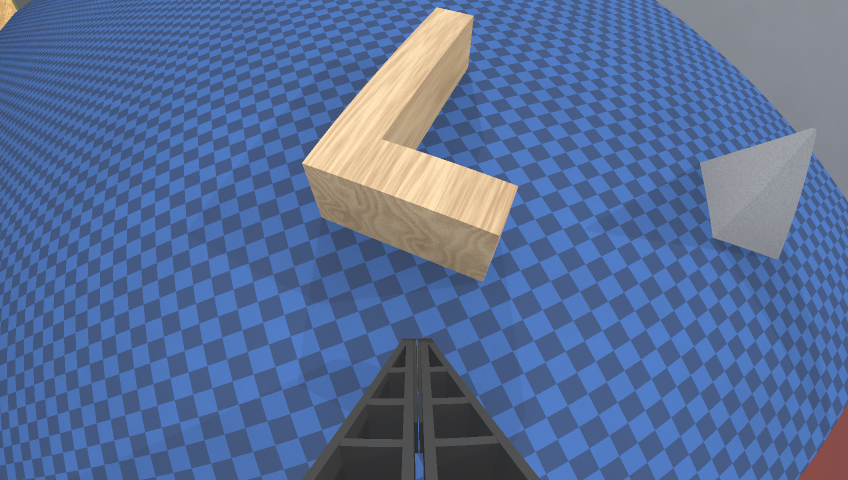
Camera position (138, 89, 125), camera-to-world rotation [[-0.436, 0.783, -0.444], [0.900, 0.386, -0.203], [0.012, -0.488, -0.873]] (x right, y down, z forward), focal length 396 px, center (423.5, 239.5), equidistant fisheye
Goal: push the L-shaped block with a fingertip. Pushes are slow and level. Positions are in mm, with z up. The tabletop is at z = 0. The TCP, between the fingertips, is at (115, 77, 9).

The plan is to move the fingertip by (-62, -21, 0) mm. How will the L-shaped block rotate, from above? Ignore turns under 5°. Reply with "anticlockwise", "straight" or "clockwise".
anticlockwise
